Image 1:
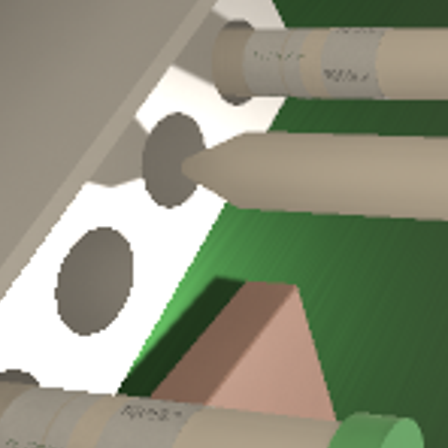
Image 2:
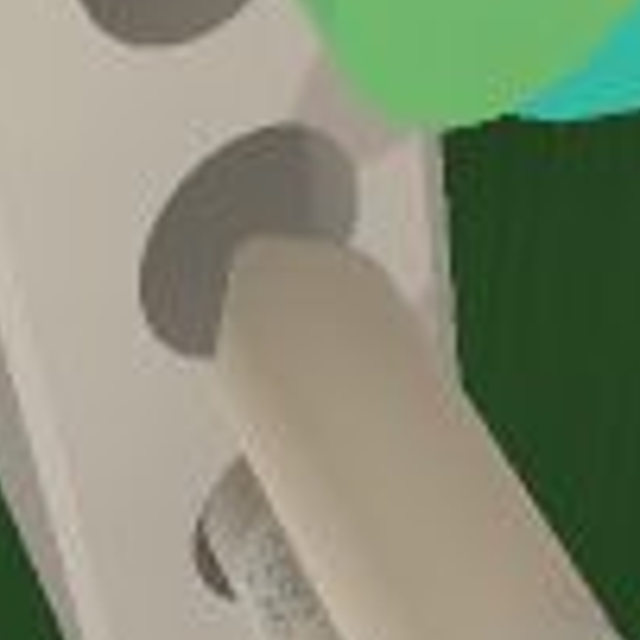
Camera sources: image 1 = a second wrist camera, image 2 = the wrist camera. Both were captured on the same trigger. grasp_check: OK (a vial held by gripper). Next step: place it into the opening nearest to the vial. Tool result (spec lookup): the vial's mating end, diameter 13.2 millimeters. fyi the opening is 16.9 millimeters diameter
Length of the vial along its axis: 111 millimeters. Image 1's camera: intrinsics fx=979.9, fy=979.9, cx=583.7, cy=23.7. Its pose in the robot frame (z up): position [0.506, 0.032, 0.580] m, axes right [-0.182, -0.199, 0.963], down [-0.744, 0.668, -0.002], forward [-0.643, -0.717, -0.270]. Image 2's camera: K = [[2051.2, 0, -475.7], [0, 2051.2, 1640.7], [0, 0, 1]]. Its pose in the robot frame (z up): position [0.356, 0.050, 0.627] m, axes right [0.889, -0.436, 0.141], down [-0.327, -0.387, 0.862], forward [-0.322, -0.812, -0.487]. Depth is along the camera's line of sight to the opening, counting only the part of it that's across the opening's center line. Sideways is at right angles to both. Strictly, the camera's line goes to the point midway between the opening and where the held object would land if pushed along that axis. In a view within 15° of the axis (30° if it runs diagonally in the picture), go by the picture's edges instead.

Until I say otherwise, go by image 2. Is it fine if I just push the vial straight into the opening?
Yes. It's lined up and straight, so slide it straight in.
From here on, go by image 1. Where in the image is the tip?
(187, 167)
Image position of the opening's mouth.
(175, 160)
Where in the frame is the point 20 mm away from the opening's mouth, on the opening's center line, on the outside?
(274, 164)
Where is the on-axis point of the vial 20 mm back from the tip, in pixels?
(288, 171)
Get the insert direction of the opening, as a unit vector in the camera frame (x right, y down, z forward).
[-0.96, 0.00, 0.27]
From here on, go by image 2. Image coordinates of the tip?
(253, 257)
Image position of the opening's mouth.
(247, 247)
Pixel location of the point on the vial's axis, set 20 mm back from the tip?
(339, 406)
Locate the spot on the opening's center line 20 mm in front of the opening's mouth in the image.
(333, 392)
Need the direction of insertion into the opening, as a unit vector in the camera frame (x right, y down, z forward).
[-0.14, -0.86, 0.49]
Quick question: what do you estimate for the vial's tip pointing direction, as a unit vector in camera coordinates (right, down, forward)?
[-0.14, -0.86, 0.49]
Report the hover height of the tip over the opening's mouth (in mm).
3.0
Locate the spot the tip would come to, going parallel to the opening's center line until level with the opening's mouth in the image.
(240, 236)
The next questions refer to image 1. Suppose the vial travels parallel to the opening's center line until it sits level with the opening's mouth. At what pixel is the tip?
(173, 166)
